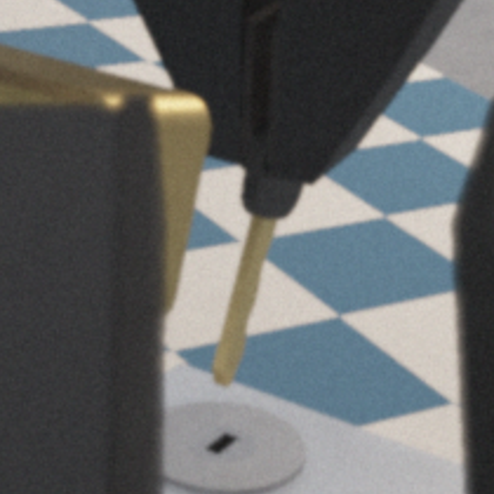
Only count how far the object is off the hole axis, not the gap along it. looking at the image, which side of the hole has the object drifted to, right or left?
left
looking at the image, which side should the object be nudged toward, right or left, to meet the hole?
right
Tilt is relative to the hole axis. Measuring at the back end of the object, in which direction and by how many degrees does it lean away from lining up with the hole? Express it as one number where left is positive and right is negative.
-10°
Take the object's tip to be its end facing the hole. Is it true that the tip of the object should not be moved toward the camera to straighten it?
Yes
